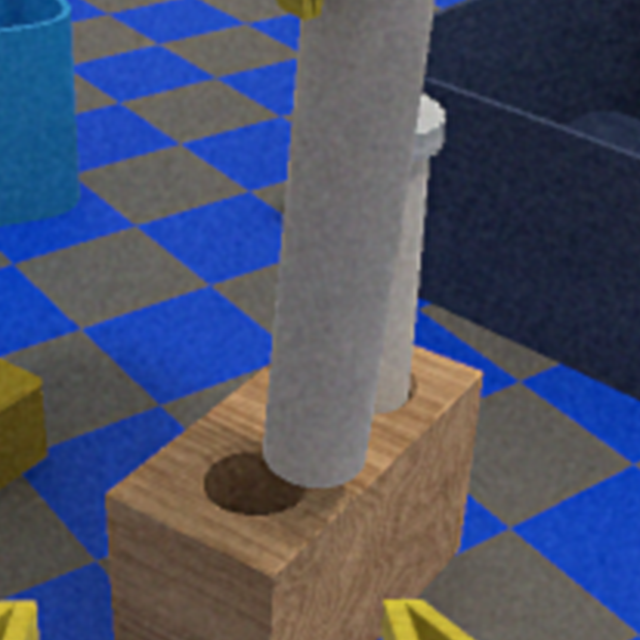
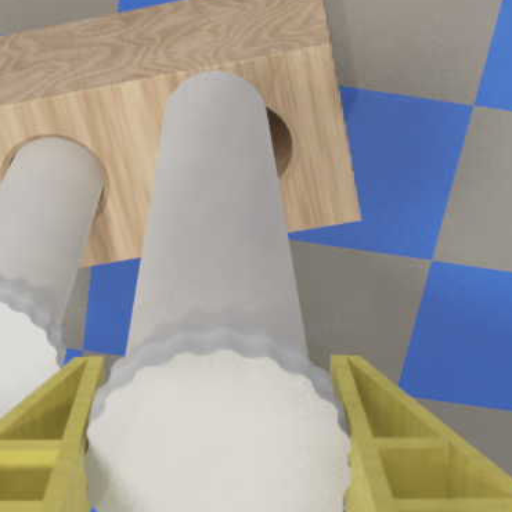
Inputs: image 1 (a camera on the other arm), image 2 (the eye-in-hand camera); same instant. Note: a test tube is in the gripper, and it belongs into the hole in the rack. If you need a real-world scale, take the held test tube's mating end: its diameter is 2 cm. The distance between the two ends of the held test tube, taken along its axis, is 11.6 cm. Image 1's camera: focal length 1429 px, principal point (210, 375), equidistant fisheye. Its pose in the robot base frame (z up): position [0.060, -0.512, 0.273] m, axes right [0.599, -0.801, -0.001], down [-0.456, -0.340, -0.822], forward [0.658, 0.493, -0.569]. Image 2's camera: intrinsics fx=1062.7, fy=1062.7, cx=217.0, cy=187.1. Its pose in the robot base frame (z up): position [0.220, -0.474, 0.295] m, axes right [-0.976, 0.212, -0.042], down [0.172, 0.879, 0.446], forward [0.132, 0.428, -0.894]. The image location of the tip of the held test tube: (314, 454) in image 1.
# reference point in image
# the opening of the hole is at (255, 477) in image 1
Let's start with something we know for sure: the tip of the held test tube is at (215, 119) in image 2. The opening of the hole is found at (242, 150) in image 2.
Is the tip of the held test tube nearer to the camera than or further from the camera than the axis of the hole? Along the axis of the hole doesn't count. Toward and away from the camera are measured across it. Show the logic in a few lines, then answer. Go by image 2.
Image 2: leading end at (215, 119), hole at (242, 150)
Image 1: leading end at (314, 454), hole at (255, 477)
Let g be the gap along the axis, d the offset away from image 2's camera, and s the offset to the right in image 2
s ≈ -5.9 mm
In image 2 it looks -5.8 mm out along the axis: 0.41 g + 0.91 d + 0.03 s = -5.8
In image 1 it looks 4.7 mm out along the axis: 0.78 g + 0.48 d - 0.4 s = 4.7
Solving: g = 9.4 mm, d = -10.4 mm
Final answer: Nearer
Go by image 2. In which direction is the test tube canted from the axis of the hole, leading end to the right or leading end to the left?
Left
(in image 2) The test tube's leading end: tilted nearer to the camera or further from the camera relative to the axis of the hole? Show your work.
Leading end at (215, 119)
50 mm back along its center line: (216, 212)
If it were straight, that would be at (201, 247)
The difference has a component of 34.7 px nearer to the camera
At about 5.78 px/mm, that's 34.7 / 5.78 = 6.0 mm
Its tail end leans asin(6.0 / 50) = 7° that way, so its leading end points further from the camera
Final answer: Further
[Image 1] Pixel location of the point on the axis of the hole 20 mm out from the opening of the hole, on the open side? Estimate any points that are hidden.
(257, 395)
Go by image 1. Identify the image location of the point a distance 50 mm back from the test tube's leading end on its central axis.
(340, 243)
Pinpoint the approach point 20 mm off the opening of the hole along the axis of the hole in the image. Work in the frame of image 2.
(240, 194)
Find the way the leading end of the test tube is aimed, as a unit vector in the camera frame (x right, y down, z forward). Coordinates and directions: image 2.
[0.00, -0.34, 0.94]
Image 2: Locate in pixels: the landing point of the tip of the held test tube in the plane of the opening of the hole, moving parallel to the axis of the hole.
(217, 101)
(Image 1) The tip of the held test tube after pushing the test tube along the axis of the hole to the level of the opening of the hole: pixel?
(312, 492)
